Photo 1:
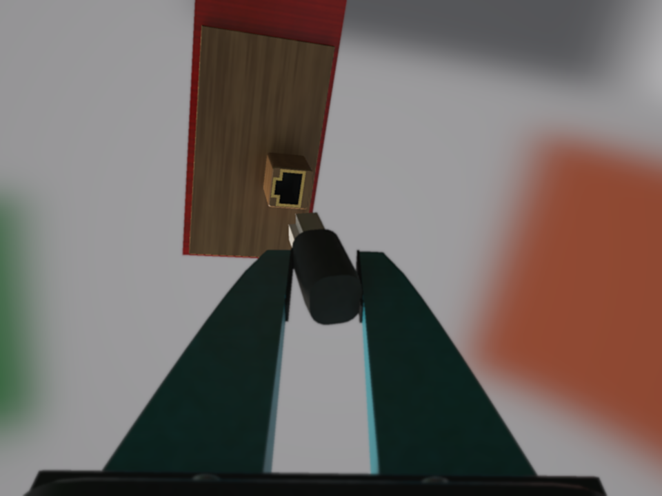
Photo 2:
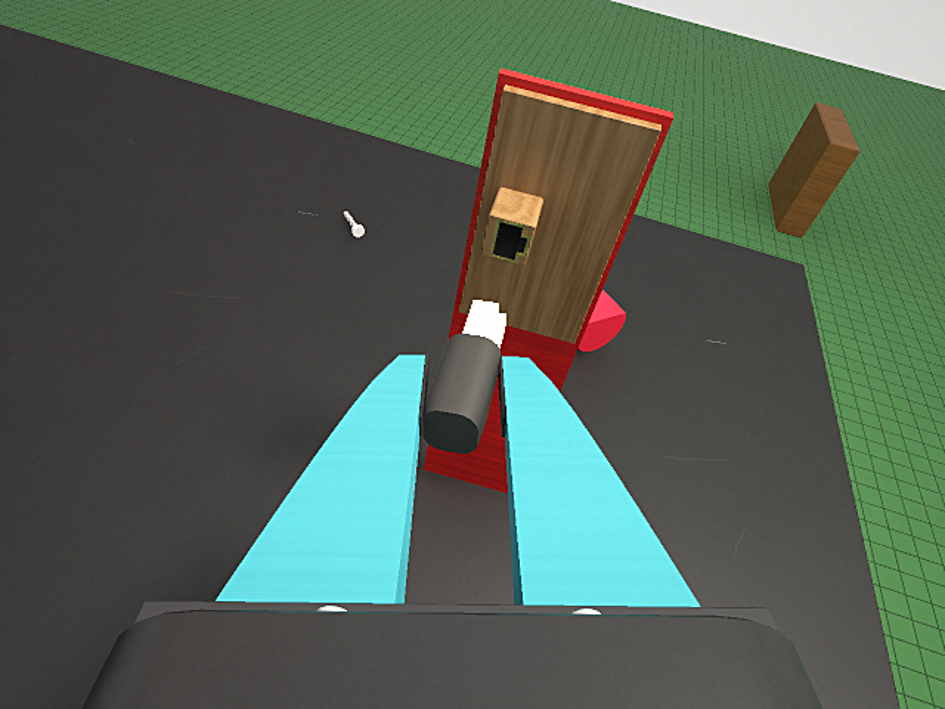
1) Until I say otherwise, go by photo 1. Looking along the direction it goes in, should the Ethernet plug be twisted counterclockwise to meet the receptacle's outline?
No.
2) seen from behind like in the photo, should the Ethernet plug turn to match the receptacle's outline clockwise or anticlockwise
clockwise
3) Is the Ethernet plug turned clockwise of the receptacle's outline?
No.
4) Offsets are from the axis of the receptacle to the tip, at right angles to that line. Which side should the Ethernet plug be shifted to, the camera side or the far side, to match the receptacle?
The far side, 1 mm.
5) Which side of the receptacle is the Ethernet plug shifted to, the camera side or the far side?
The camera side, 1 mm.
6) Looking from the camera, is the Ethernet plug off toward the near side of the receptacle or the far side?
Near side
